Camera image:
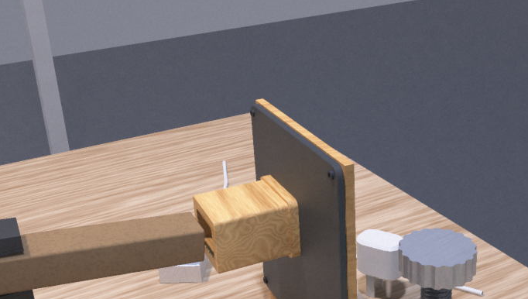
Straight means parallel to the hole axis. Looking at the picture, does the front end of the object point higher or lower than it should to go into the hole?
lower

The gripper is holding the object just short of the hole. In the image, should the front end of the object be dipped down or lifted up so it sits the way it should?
up

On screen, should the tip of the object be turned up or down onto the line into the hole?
up

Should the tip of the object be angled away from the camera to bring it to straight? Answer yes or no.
no
